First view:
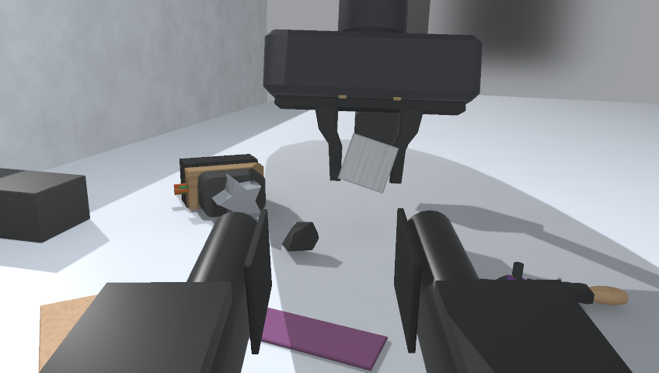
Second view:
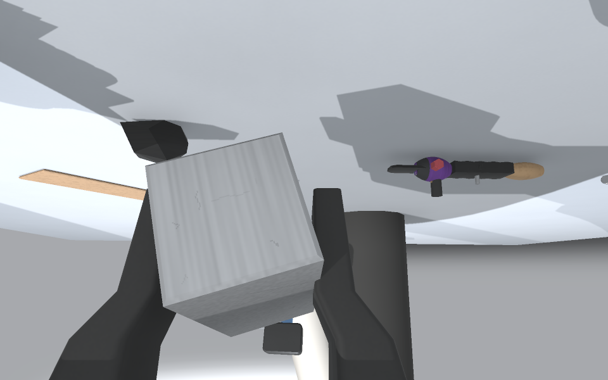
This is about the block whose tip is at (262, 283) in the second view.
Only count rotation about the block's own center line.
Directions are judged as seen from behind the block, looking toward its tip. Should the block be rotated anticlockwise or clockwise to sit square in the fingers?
clockwise

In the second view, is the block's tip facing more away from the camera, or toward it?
away

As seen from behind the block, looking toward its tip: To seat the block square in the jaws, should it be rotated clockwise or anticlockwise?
clockwise
